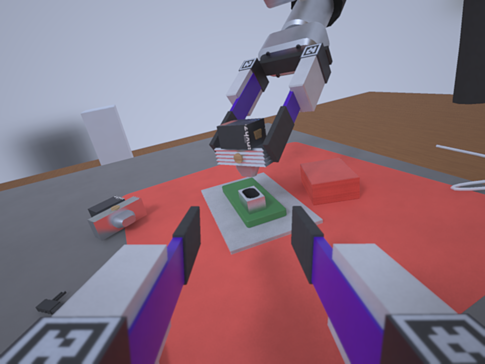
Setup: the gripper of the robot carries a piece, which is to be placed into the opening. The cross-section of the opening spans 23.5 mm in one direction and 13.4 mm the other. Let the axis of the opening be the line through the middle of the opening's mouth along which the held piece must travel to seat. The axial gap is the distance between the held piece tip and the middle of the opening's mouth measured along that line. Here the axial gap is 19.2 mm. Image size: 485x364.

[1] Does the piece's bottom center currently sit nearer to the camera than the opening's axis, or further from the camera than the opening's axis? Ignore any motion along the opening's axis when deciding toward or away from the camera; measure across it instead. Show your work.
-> Bottom at (249, 175), opening at (250, 192)
Gap along the axis ≈ 19.2 mm
Pushed straight in, it lands at (252, 194)
Its miss has a component of 1.6 px nearer to the camera
Scale that way ≈ 0.47 px/mm
Offset = 1.6 / 0.47 = 3.4 mm
=> Nearer
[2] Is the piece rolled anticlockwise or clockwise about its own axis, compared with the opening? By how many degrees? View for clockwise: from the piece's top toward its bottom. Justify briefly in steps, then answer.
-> Across its bottom, its midline runs from (242, 174) to (255, 175)
Matched to the opening, that would run from (246, 173) to (251, 177)
So it's rolled about 36° anticlockwise
=> Anticlockwise, 36°
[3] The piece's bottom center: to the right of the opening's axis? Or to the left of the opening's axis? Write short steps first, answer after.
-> Bottom at (249, 175), opening at (250, 192)
Gap along the axis ≈ 19.2 mm
Pushed straight in, it lands at (252, 194)
Its miss has a component of 1.6 px to the right
Scale that way ≈ 1.08 px/mm
Offset = 1.6 / 1.08 = 1.5 mm
=> Right
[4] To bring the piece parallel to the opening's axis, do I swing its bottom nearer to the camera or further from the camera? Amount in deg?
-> Further, 3°
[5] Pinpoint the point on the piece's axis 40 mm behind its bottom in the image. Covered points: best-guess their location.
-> (241, 131)
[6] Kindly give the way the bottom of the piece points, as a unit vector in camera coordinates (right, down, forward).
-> [0.17, 0.92, 0.36]
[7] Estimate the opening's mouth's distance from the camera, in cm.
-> 25.7 cm
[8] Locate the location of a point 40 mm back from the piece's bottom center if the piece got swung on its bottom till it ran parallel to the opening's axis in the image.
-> (241, 131)
